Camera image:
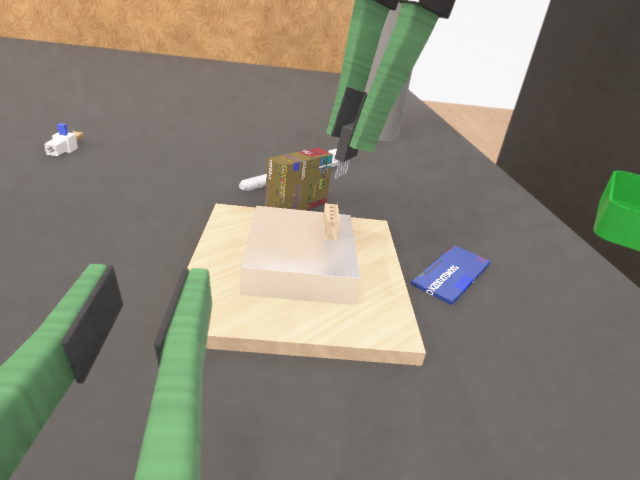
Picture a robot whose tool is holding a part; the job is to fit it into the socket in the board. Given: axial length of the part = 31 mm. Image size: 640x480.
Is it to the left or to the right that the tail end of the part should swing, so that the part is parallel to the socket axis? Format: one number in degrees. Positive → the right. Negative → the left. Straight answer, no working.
-7
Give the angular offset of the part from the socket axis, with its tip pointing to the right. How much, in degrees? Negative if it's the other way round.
-7
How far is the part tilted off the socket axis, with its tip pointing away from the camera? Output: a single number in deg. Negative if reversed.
-3
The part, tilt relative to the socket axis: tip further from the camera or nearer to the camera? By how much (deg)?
Nearer, 3°
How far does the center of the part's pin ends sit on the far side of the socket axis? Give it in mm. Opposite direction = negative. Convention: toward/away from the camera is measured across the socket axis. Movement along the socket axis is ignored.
11.0
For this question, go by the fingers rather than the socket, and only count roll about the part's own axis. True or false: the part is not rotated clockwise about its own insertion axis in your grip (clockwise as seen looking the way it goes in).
True
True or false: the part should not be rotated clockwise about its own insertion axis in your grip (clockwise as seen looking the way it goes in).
False
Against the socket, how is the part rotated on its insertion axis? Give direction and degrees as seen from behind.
Clockwise 27°
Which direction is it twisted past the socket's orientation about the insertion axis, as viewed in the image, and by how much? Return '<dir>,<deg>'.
clockwise,27
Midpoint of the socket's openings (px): x=332, y=212
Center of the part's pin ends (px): x=340, y=175
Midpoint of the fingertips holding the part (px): x=349, y=142
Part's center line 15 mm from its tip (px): x=347, y=152
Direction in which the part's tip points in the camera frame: [-0.23, 0.86, 0.46]
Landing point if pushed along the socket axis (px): x=336, y=205
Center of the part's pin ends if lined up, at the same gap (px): x=336, y=181
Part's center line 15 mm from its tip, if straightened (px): x=344, y=151
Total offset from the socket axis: 11.2 mm
